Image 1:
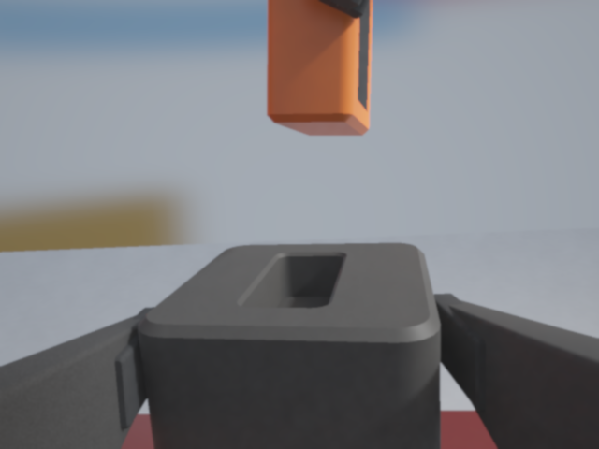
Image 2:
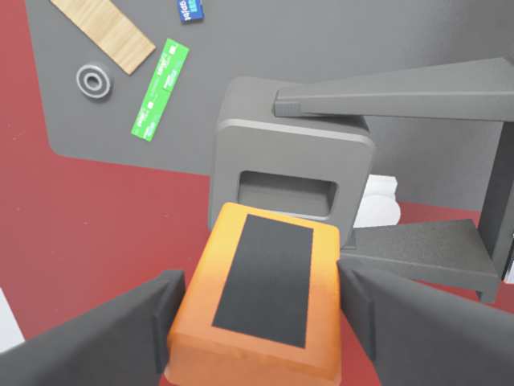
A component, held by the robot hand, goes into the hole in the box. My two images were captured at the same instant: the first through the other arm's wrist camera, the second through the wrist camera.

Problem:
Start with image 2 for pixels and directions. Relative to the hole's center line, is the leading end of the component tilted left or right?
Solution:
right

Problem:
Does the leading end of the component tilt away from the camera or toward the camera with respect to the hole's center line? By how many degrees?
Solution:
away, 4 degrees

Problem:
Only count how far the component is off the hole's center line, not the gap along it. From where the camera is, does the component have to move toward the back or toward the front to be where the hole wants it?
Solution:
back

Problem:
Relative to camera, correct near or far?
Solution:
Far

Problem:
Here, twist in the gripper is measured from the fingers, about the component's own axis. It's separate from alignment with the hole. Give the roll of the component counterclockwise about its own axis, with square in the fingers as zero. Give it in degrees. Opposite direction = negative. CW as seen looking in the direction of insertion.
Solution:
-13

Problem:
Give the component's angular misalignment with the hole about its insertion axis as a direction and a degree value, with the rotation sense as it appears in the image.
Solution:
clockwise 2 deg

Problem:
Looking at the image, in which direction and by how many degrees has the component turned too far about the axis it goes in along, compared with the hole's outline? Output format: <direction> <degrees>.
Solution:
clockwise 2
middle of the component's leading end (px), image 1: [324, 130]
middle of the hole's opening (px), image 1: [298, 275]
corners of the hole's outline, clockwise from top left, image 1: [279, 253], [344, 252], [326, 306], [237, 305]
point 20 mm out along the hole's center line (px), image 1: [293, 188]
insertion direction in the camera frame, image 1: [0.06, 0.98, 0.20]
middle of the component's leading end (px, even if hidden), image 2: [277, 233]
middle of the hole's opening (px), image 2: [286, 195]
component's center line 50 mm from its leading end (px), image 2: [252, 360]
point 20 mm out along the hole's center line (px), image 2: [286, 227]
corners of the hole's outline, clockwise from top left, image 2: [240, 171], [338, 183], [329, 219], [236, 207]
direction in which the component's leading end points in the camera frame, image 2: [0.15, -0.50, 0.85]
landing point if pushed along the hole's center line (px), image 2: [278, 180]
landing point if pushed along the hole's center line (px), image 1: [331, 269]
